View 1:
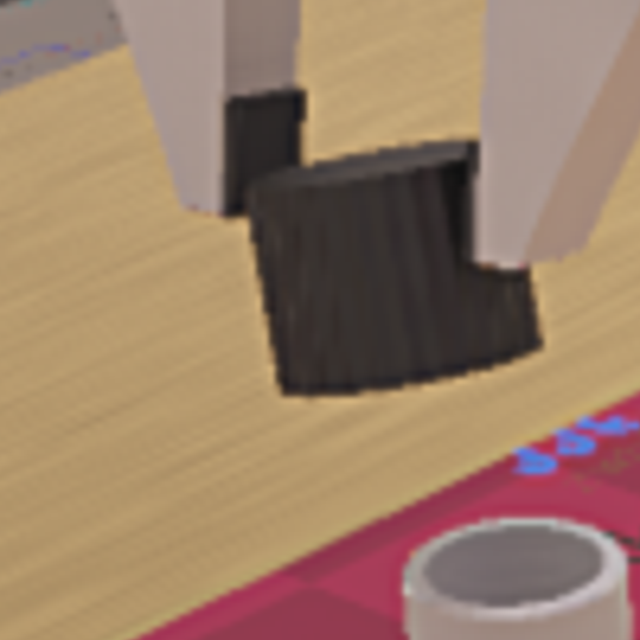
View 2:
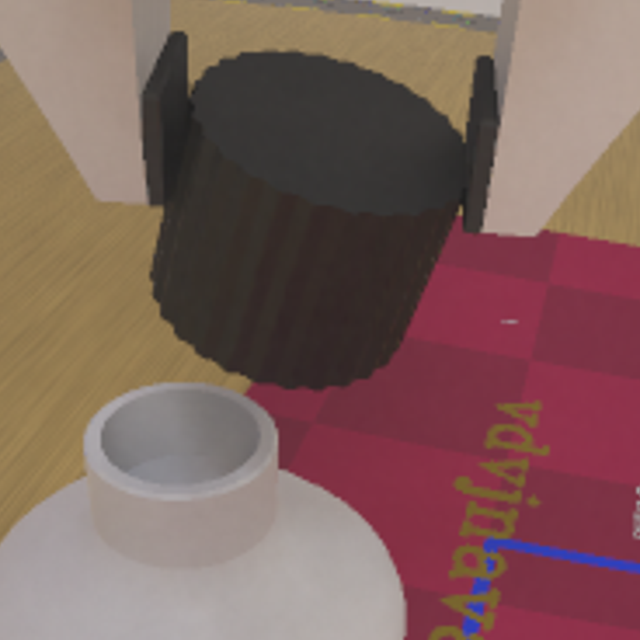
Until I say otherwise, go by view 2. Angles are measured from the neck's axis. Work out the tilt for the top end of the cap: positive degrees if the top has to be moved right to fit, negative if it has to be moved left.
-12°
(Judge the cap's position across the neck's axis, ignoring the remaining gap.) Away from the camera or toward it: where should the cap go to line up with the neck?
Away from it
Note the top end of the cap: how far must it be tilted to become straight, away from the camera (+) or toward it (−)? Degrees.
12°
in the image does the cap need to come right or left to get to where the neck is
left
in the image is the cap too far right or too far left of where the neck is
too far right
